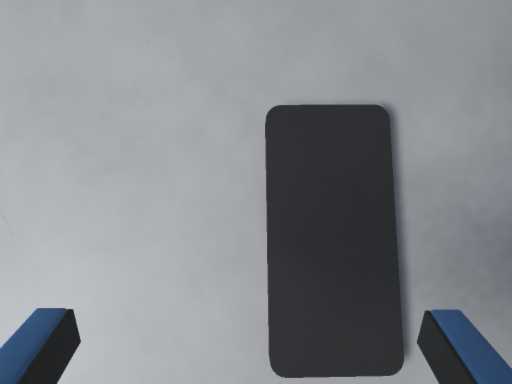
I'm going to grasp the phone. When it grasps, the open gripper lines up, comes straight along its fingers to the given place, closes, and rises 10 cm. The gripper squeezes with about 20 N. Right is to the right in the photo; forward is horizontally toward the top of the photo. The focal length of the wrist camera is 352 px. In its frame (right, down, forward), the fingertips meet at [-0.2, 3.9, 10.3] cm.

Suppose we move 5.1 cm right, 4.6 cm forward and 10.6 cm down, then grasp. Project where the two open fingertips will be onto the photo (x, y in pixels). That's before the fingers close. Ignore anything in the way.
[252, 201] and [415, 203]

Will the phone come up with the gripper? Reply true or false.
true

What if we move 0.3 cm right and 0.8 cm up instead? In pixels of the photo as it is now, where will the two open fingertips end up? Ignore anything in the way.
[74, 332] and [443, 333]

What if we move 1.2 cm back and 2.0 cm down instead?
[104, 347] and [394, 348]

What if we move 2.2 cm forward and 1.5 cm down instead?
[103, 246] and [395, 248]

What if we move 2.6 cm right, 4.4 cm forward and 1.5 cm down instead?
[181, 182] and [464, 185]

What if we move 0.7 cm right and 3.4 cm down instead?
[140, 302] and [397, 303]

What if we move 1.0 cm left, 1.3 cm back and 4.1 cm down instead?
[101, 332] and [349, 332]

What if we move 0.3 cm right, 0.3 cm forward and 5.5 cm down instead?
[144, 285] and [366, 286]
